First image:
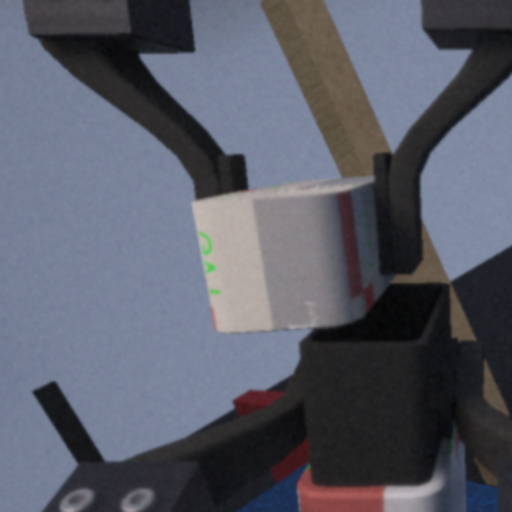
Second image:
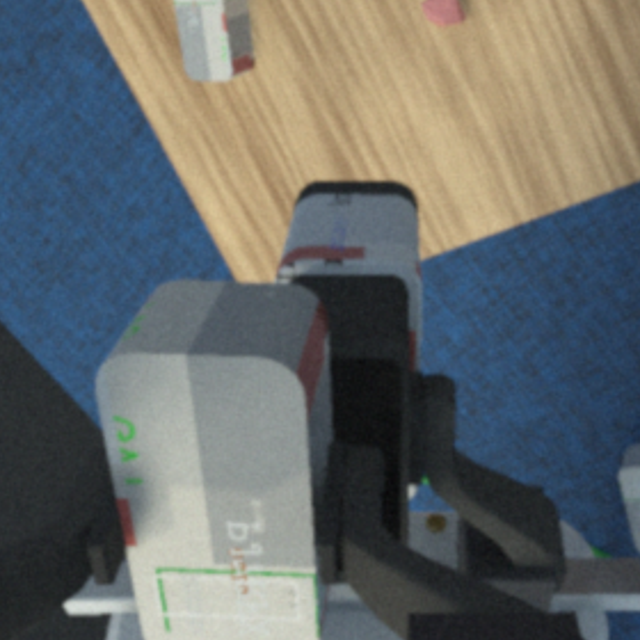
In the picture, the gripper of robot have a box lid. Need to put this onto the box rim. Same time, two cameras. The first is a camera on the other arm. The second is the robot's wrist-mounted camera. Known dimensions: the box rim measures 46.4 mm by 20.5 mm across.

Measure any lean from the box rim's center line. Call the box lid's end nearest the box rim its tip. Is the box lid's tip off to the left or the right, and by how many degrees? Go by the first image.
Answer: The right, 3°
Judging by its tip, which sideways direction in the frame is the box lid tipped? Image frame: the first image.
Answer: Right
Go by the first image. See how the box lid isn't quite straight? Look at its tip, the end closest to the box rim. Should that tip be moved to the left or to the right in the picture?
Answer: Left
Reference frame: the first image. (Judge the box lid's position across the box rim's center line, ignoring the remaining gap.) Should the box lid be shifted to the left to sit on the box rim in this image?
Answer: No
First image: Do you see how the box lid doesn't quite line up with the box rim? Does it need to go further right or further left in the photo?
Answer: It needs to go further right.
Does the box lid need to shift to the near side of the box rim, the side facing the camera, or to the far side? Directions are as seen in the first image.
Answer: near
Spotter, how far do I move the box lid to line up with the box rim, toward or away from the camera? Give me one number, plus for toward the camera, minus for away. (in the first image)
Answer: +10.6 mm
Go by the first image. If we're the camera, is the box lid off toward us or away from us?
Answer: away from us
